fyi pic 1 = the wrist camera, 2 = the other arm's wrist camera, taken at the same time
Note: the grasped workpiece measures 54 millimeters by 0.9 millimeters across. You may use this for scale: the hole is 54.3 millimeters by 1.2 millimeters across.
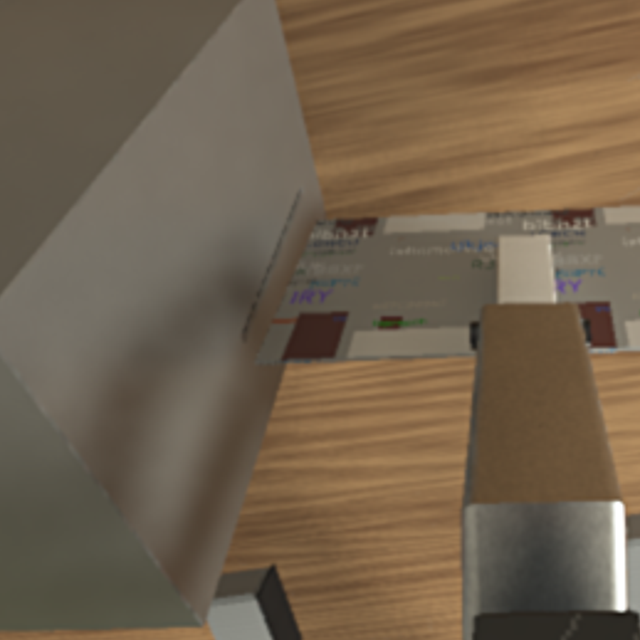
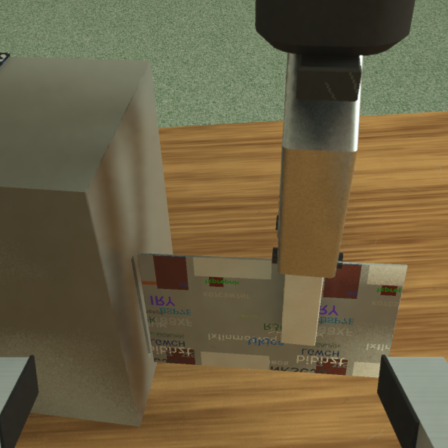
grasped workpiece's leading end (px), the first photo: (290, 282)
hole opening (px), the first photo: (276, 254)
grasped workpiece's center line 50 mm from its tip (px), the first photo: (506, 273)
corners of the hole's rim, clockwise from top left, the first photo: (300, 190), (301, 194), (246, 336), (244, 332)
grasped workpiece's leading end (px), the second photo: (146, 311)
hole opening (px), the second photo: (141, 310)
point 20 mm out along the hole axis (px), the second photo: (195, 315)
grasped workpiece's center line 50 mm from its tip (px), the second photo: (287, 319)
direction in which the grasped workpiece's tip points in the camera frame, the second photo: [-0.99, -0.04, 0.14]
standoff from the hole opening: 3.4 mm
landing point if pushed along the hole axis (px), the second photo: (137, 310)
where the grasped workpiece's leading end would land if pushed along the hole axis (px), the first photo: (275, 282)
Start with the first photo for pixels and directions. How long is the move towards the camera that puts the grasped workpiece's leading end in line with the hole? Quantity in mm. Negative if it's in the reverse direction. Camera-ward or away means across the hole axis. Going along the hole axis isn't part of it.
-1.2
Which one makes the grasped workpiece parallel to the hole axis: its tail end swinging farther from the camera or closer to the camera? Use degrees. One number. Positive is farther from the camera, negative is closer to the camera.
2
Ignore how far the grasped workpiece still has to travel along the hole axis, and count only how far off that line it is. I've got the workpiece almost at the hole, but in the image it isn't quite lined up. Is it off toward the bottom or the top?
bottom
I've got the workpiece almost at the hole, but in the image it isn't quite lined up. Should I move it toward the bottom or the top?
top
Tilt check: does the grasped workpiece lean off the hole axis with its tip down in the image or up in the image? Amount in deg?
down, 1°
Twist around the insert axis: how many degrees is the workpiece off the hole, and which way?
4°, clockwise
